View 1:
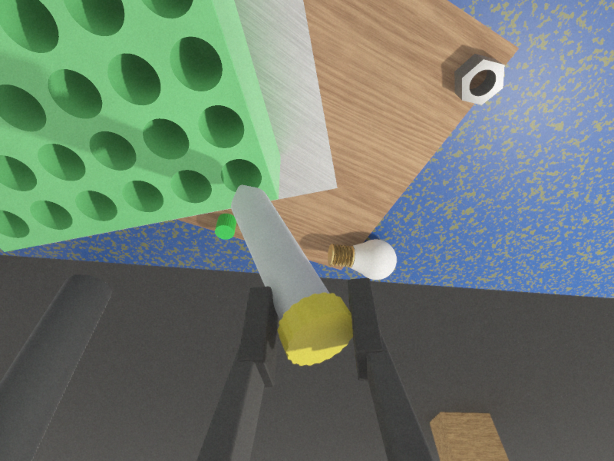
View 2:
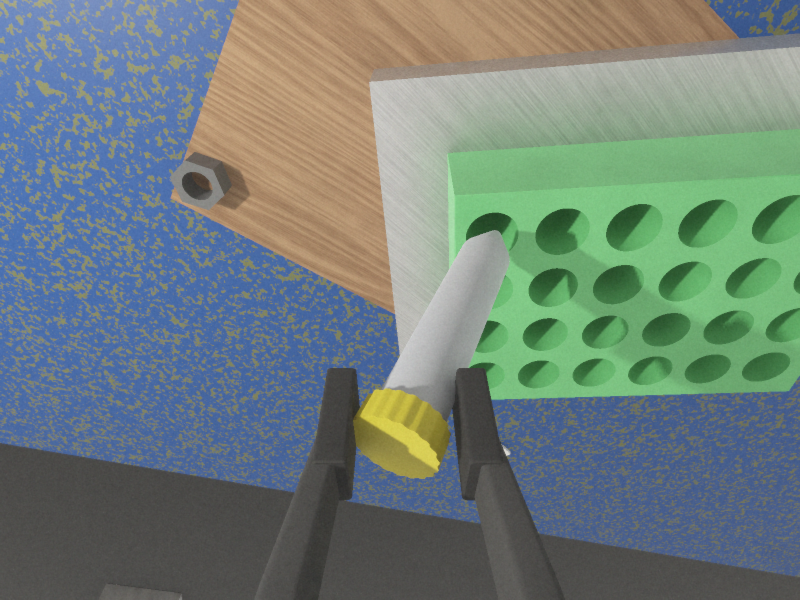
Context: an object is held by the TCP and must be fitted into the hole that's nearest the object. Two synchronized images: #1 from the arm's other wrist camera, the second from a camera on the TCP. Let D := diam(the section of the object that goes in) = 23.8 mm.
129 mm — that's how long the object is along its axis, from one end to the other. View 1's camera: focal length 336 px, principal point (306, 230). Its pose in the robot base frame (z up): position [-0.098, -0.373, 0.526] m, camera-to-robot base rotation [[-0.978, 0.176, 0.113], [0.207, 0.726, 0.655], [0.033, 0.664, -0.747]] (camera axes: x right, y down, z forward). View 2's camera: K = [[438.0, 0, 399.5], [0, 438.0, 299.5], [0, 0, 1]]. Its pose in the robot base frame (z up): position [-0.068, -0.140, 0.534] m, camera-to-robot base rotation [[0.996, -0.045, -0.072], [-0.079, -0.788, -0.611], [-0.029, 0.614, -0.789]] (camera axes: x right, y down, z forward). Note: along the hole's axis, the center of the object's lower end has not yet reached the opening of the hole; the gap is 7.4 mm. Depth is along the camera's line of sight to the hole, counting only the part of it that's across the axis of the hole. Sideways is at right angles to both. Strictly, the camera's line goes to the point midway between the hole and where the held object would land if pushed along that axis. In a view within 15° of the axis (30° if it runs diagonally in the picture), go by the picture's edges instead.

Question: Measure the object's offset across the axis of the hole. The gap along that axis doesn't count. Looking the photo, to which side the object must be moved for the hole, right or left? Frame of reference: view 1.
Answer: Left

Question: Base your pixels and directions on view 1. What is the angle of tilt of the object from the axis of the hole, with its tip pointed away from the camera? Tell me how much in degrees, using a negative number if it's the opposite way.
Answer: 11

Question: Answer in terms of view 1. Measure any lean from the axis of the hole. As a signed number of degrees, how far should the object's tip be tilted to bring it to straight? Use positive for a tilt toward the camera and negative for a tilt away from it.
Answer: +11°

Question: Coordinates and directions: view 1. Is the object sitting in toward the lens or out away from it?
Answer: out

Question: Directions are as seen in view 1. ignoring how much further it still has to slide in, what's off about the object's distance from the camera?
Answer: it's too far

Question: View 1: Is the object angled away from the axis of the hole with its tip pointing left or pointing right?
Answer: left

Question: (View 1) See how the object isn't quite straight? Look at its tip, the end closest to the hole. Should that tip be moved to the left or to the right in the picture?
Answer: Right
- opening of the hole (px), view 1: (241, 177)
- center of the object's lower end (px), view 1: (241, 188)
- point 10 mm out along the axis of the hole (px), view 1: (239, 185)
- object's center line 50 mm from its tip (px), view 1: (263, 228)
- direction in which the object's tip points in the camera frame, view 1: [-0.39, -0.54, 0.75]
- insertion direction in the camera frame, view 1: [-0.03, -0.66, 0.75]
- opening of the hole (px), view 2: (492, 236)
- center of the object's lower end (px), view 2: (495, 235)
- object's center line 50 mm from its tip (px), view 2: (467, 293)
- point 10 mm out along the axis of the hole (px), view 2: (494, 246)
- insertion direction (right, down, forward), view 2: [0.03, -0.61, 0.79]
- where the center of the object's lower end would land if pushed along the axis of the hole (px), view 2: (493, 228)
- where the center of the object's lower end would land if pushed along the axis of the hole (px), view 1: (243, 182)

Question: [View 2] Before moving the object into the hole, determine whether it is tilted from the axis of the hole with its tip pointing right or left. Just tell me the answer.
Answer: right

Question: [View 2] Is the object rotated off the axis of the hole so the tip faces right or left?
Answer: right
